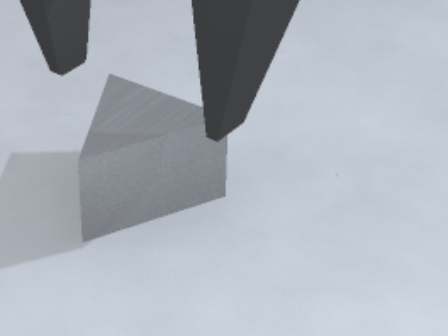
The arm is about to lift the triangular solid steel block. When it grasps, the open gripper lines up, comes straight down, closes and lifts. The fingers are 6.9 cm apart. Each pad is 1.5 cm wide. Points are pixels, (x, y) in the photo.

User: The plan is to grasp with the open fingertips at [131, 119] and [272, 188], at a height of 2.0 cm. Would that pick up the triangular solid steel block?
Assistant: No
